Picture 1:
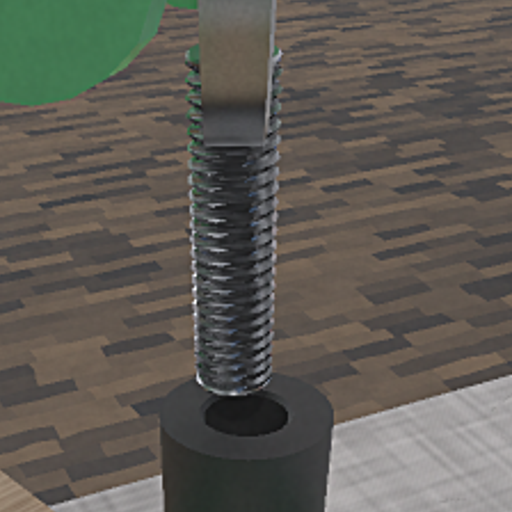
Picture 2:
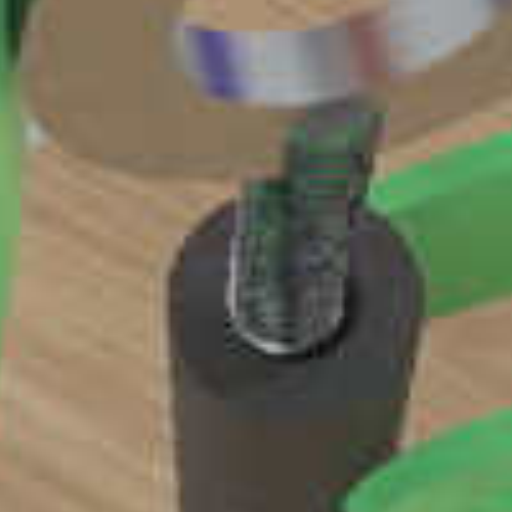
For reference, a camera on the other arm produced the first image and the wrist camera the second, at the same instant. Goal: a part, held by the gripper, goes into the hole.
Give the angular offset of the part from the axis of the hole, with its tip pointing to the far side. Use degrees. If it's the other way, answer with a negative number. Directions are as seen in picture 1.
3

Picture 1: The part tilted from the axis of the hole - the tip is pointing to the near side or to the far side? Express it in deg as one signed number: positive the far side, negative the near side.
3

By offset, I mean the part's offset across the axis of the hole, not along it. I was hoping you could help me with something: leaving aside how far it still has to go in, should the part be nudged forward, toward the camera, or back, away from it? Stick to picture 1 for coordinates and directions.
forward

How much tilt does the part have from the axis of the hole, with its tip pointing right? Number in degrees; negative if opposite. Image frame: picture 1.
1

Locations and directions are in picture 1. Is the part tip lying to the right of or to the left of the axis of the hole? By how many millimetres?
1.4 mm left

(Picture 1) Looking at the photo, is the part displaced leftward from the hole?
Yes

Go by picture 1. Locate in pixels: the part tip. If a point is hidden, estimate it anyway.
[233, 378]

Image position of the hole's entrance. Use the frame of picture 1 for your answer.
[246, 411]

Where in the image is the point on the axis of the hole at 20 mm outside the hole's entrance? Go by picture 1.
[251, 210]

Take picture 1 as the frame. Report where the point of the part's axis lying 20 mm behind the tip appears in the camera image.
[233, 172]

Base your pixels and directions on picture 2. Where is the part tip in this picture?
[283, 302]

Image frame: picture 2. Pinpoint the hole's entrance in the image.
[295, 299]

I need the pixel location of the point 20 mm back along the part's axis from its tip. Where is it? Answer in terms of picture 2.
[308, 159]

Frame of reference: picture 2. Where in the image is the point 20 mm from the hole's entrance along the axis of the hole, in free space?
[304, 160]

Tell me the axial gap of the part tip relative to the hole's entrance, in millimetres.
3.1

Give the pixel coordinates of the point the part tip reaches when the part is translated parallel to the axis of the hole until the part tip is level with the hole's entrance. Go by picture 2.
[282, 321]

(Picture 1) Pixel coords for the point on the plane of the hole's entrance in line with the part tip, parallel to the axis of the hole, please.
[233, 405]
